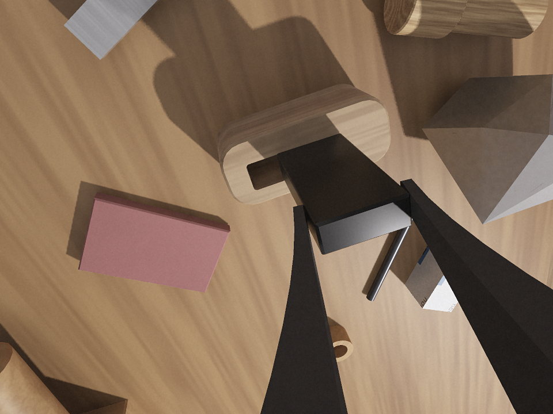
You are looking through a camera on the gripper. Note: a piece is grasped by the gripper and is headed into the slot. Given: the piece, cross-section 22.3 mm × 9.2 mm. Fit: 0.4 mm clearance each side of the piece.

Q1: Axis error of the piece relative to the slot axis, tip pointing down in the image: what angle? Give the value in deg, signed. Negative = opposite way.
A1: 0

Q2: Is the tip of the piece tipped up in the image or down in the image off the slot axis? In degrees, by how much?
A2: 0 degrees

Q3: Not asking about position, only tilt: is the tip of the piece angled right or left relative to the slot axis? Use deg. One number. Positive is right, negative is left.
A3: 0

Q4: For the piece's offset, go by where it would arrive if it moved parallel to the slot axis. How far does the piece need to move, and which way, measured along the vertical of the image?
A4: 4 mm toward the bottom
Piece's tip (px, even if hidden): (311, 155)
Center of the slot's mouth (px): (283, 167)
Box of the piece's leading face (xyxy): [278, 134, 342, 175]
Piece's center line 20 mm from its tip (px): (330, 179)
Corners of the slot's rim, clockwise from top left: (245, 165), (312, 142), (318, 168), (254, 191)
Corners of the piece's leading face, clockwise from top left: (278, 154), (339, 134), (342, 156), (284, 175)
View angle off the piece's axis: 26 degrees

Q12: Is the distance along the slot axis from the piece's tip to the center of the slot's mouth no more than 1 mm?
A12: Yes
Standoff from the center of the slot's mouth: 0 mm
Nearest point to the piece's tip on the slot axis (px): (283, 167)
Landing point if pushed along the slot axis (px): (311, 155)
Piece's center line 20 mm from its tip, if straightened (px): (330, 179)
